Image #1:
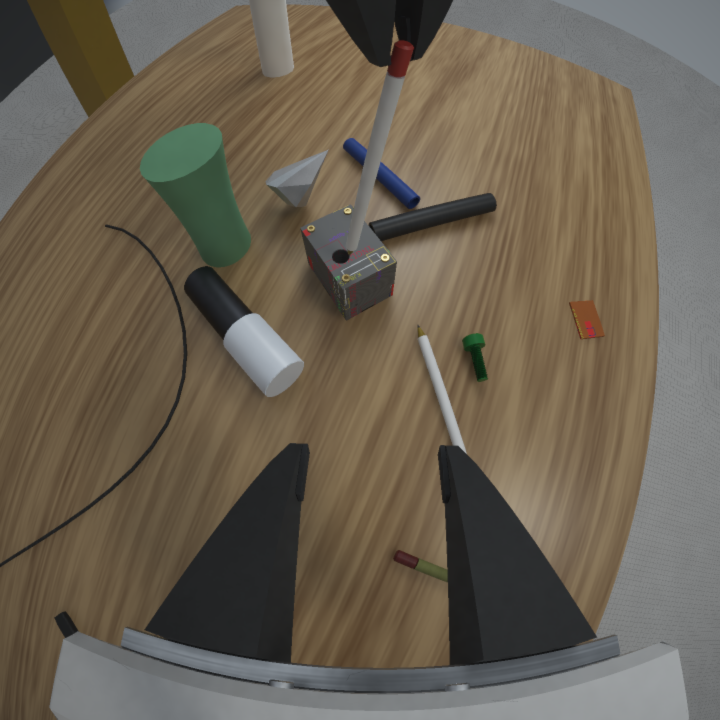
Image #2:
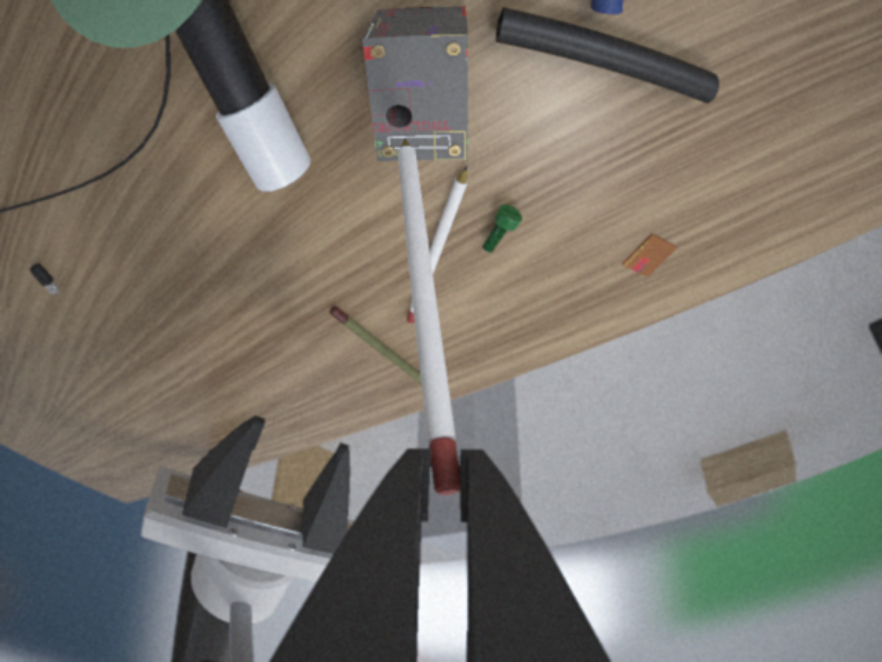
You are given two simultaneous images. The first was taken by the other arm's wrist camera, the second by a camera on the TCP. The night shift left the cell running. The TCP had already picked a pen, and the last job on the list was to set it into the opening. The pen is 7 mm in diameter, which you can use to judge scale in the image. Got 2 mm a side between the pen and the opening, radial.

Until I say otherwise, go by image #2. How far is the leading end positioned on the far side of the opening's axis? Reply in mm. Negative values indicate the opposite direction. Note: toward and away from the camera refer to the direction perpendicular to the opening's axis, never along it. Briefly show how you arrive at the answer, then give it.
Image #2: leading end at [404, 138], opening at [398, 116]
Image #1: leading end at [349, 255], opening at [340, 256]
Let g be the gap along the axis, d the offset away from image #2's camera, and s the offset to the right in image #2
s ≈ 4.0 mm
In image #2 it looks 8.3 mm out along the axis: 0.47 g + 0.88 d - 0.02 s = 8.3
In image #1 it looks -0.2 mm out along the axis: 0.57 g - 0.8 d + 0.18 s = -0.2
Solving: g = 6.7 mm, d = 5.9 mm
=> 5.9
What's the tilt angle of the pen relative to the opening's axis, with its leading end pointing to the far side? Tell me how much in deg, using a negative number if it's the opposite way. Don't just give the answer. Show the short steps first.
If it were straight, the pen would be seen about 31° from end-on
It's seen about 35° from end-on
Its rear end leans 35 - 31 = 4° to the far side, so its leading end points to the near side
=> -4
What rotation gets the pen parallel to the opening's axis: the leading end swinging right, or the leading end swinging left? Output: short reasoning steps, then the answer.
Leading end at [404, 138]
50 mm back along its center line: [414, 223]
If it were straight, that would be at [393, 214]
The difference has a component of 23.4 px right
At about 3.0 px/mm, that's 23.4 / 3.0 = 7.8 mm
Its rear end leans asin(7.8 / 50) = 9° that way, so its leading end points left
=> Right
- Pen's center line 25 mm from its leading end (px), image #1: [355, 231]
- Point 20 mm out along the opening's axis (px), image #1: [338, 237]
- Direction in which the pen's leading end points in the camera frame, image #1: [-0.18, 0.34, 0.92]
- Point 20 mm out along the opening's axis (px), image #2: [394, 140]
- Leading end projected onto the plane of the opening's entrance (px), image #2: [406, 130]
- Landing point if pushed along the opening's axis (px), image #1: [349, 261]
